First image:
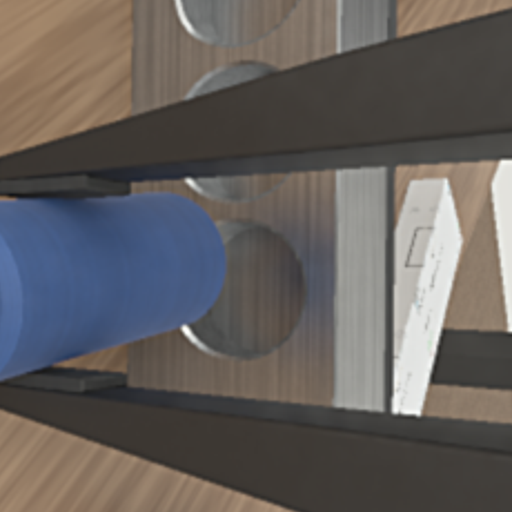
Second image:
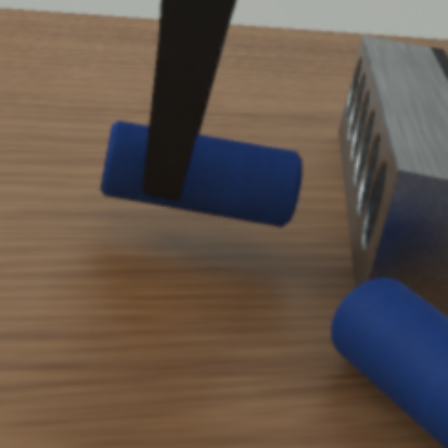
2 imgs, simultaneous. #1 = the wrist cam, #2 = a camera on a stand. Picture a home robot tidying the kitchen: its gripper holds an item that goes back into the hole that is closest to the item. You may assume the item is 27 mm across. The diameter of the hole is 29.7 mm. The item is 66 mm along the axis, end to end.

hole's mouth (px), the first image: (235, 289)
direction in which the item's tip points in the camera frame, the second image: [0.98, 0.18, -0.09]
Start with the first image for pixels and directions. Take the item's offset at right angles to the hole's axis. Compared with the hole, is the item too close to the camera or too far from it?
Too far
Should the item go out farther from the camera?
No
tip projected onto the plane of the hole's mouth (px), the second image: (371, 206)
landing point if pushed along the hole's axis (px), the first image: (224, 263)
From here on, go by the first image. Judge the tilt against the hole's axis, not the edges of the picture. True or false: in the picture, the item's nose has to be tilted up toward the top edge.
False
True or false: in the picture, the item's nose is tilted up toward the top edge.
True
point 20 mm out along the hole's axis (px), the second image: (313, 192)
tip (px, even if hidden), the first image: (166, 260)
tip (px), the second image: (294, 190)
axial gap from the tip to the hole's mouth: 2.60 cm
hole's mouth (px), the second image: (373, 204)
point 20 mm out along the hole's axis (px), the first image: (192, 289)
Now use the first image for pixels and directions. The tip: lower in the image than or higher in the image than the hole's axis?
higher
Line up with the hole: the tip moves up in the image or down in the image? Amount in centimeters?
down, 0.57 cm
